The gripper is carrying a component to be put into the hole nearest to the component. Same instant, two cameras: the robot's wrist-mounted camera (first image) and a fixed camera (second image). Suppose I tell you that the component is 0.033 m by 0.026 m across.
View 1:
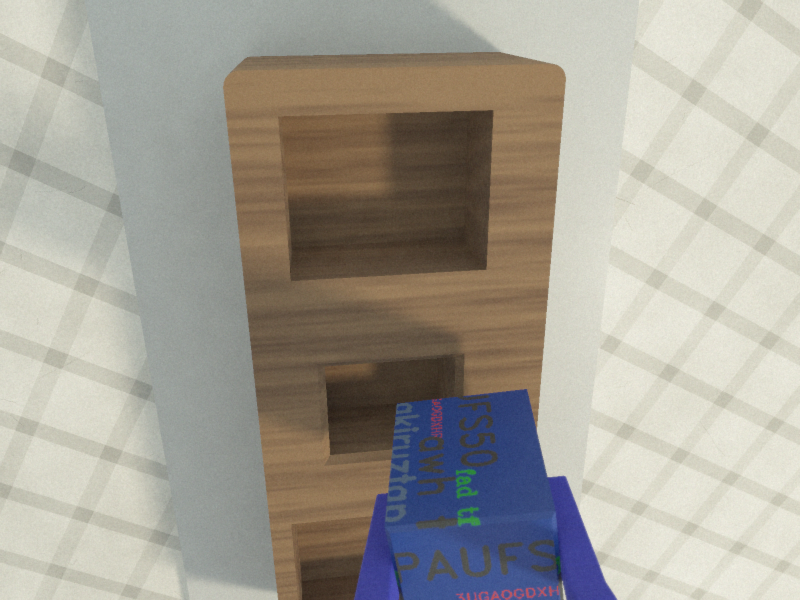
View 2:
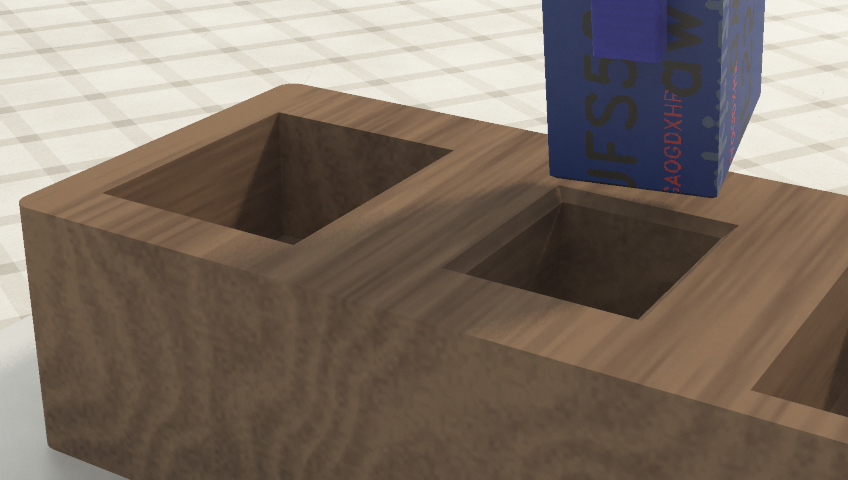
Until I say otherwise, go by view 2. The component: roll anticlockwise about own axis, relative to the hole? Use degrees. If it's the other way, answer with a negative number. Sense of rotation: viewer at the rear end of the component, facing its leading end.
9

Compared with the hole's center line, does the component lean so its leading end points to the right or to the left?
right

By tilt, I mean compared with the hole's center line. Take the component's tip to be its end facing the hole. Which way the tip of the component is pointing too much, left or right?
It points too much to the right.

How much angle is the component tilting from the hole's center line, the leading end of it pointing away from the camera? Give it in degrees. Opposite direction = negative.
10

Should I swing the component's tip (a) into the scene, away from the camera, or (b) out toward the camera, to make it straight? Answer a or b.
b

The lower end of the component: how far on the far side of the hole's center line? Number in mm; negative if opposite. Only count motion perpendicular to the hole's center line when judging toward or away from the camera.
16.0

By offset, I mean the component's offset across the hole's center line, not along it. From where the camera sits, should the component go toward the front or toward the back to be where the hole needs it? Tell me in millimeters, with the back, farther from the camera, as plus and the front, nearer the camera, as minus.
-16.0 mm

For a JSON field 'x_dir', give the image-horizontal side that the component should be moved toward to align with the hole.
left

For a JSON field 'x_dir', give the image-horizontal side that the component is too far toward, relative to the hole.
right

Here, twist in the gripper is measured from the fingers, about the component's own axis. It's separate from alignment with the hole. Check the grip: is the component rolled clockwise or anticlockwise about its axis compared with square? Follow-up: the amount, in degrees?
0°
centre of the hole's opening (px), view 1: [392, 410]
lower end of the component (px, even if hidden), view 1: [467, 437]
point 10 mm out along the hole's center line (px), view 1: [397, 431]
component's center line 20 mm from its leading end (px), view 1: [471, 486]
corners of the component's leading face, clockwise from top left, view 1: [401, 404], [523, 390], [531, 468], [415, 480]
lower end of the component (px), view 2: [658, 138]
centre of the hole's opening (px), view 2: [595, 245]
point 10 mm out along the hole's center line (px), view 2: [599, 185]
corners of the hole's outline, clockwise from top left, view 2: [459, 266], [563, 191], [722, 226], [634, 311]
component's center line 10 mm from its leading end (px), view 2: [659, 83]
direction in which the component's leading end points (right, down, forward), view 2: [0.09, 0.83, 0.55]
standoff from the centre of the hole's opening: 12.4 mm
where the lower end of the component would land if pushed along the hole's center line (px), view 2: [653, 210]
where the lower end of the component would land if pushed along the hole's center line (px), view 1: [457, 411]

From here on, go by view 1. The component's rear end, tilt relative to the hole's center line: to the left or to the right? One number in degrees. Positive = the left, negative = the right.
10

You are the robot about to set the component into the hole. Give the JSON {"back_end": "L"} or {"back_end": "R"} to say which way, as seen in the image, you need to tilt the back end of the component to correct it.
{"back_end": "R"}

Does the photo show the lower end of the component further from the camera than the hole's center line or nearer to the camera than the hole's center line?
further

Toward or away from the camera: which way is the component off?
Away from the camera
